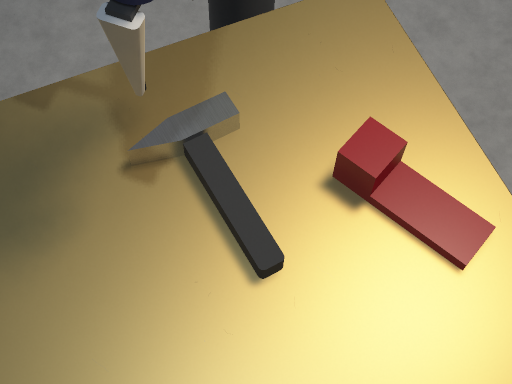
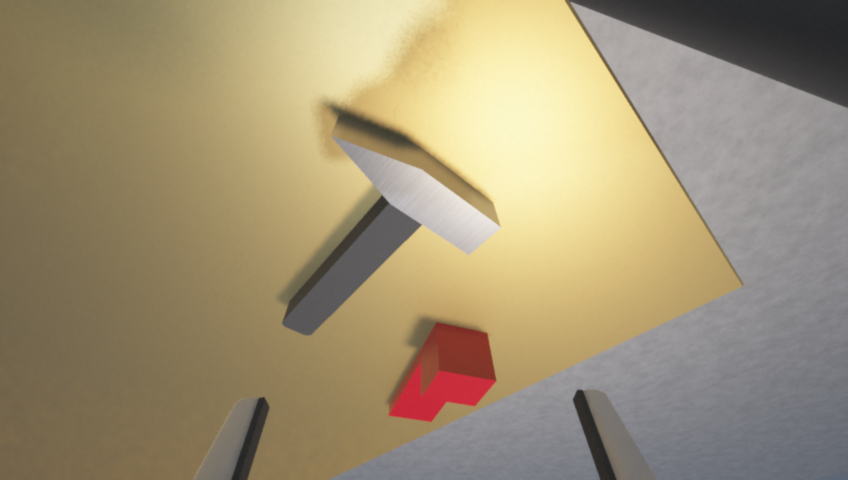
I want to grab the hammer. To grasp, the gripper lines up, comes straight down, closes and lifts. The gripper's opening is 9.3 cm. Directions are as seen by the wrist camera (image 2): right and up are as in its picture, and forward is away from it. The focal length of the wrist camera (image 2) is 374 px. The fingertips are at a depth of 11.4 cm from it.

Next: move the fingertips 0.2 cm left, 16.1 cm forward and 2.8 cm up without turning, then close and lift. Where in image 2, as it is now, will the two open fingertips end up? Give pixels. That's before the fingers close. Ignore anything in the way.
[356, 268] and [483, 266]

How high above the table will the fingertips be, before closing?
0.6 cm

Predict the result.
A finger hits the hammer on the way in.
